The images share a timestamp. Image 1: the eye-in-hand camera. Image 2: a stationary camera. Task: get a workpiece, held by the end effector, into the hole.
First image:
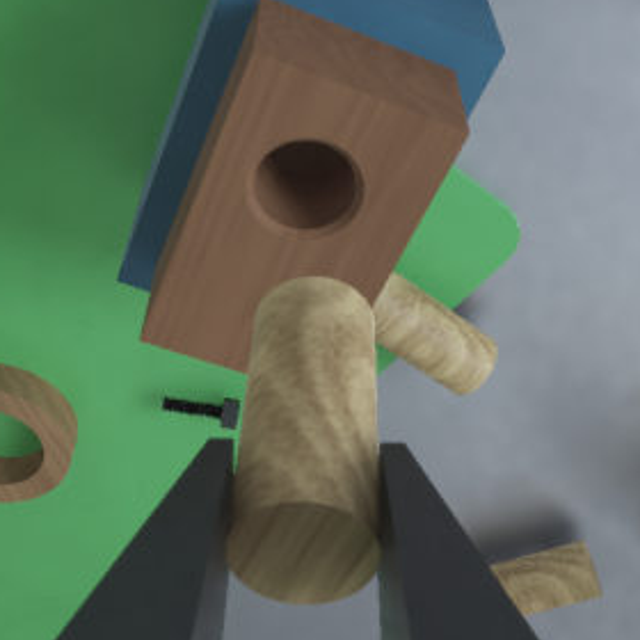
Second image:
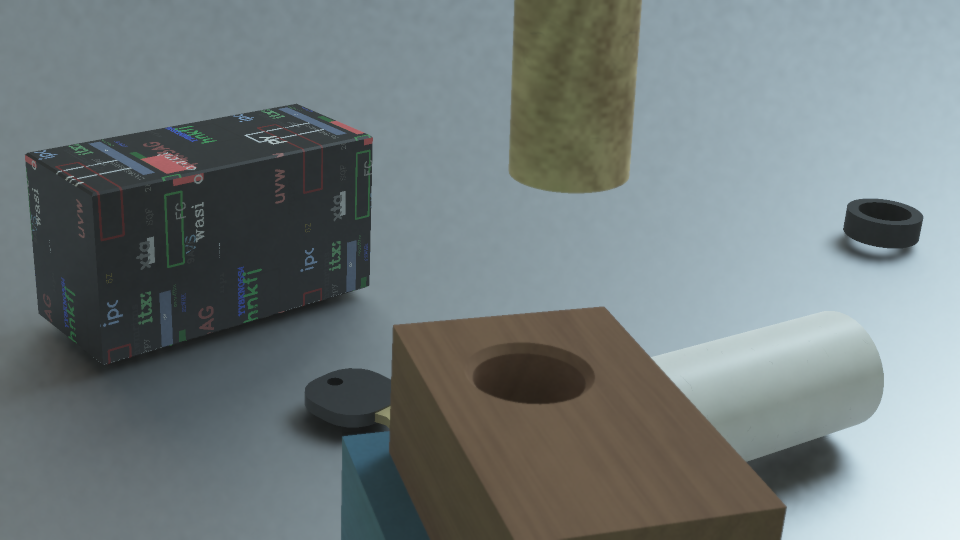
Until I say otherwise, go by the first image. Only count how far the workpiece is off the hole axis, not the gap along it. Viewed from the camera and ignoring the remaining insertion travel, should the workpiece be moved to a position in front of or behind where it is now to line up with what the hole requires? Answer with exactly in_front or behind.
in_front

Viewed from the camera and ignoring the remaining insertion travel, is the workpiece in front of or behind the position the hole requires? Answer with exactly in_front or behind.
behind

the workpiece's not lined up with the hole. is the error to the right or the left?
to the right

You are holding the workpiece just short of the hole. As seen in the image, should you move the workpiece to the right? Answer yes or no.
No

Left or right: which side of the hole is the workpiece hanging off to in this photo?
right
